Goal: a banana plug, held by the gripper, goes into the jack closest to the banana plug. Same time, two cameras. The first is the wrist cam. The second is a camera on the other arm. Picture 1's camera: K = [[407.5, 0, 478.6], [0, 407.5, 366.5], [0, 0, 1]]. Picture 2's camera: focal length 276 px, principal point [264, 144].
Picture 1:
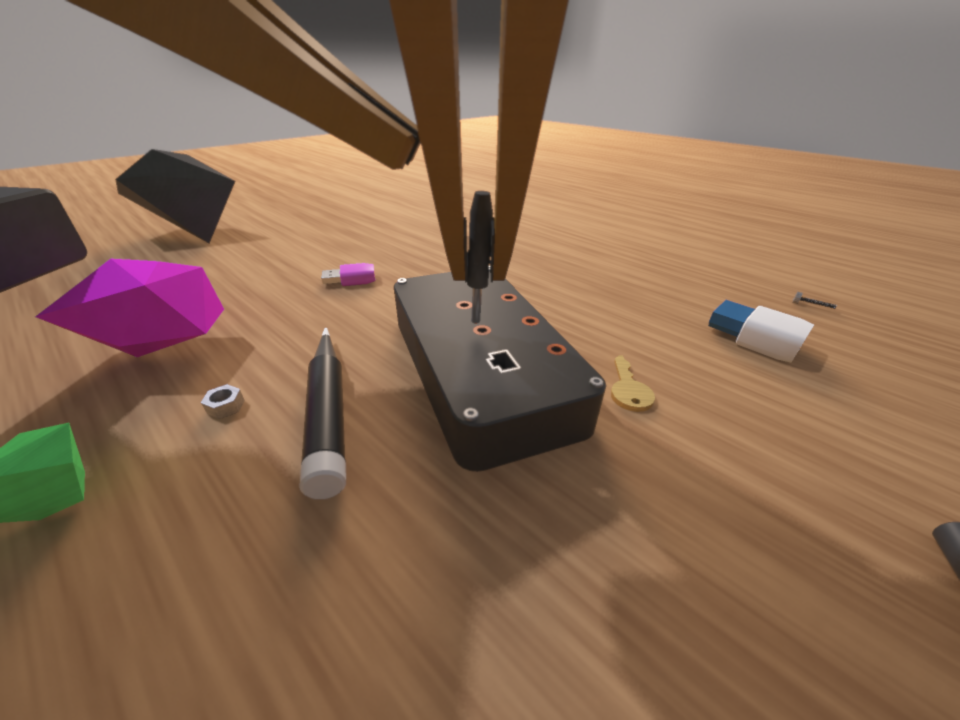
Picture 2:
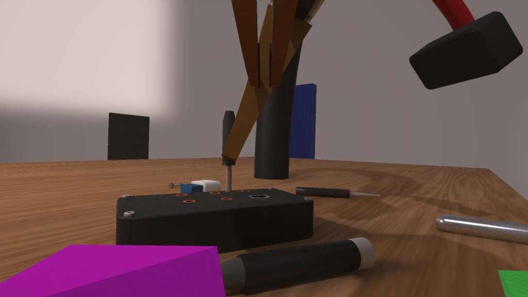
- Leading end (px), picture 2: [228, 192]
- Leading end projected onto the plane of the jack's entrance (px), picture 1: [475, 331]
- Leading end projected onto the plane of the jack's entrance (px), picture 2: [228, 199]
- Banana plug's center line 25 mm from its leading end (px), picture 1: [478, 268]
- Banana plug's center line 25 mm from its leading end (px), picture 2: [228, 154]

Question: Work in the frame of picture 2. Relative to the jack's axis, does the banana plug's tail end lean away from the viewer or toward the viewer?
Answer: Away

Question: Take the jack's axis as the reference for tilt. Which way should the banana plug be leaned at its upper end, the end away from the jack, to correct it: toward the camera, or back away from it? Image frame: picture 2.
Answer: Toward the camera

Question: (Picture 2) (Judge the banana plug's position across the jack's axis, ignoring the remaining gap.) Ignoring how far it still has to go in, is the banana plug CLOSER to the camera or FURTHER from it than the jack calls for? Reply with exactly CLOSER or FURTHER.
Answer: CLOSER

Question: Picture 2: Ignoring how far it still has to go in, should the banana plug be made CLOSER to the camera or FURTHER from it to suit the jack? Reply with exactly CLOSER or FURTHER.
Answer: FURTHER
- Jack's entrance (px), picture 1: [482, 330]
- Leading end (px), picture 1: [475, 322]
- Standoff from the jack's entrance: 5 mm
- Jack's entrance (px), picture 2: [226, 198]

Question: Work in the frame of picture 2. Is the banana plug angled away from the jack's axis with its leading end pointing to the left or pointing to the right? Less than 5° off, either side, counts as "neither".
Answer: neither
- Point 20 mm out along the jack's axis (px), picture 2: [227, 168]
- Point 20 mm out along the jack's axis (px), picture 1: [483, 289]
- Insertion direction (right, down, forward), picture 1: [-0.01, 0.80, 0.61]

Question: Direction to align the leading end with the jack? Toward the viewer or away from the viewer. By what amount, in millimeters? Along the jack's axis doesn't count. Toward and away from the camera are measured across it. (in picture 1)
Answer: 1 mm away
